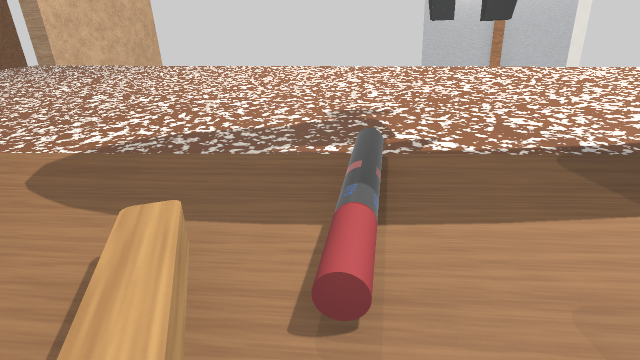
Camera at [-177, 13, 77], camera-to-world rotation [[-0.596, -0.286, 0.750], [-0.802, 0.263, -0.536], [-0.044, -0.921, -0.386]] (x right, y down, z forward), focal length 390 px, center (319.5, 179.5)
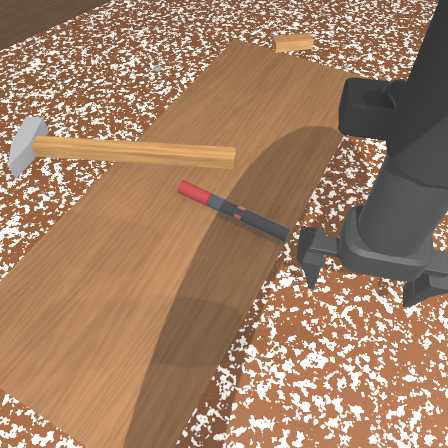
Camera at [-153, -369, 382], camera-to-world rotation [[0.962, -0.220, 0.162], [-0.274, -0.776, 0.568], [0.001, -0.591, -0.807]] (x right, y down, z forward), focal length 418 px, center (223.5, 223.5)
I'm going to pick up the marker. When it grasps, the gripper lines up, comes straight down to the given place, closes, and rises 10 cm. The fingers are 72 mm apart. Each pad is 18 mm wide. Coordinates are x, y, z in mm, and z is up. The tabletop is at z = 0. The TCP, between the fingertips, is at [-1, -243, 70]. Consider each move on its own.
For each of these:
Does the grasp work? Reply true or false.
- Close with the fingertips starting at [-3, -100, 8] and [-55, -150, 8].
true
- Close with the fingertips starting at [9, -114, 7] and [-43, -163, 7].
true
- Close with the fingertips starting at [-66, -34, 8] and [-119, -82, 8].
true
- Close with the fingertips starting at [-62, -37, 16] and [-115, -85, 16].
false
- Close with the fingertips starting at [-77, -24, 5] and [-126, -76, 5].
true
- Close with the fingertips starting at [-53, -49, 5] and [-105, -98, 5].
true
